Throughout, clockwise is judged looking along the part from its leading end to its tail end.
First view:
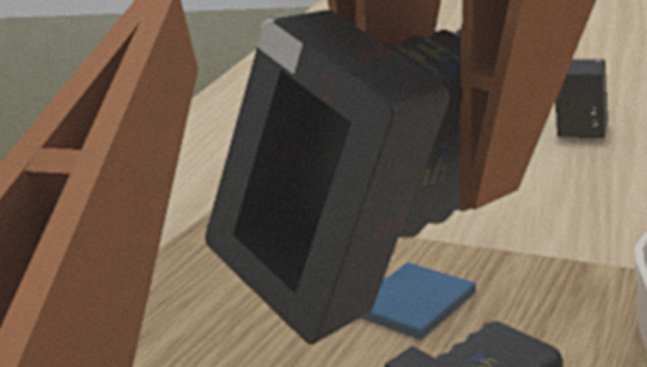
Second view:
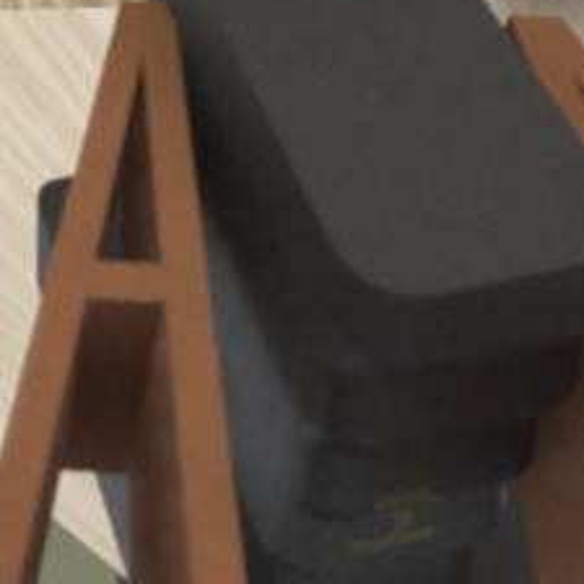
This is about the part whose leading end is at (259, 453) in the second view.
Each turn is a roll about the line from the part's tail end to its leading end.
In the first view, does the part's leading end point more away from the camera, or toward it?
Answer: toward
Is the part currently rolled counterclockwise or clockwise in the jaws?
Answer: clockwise
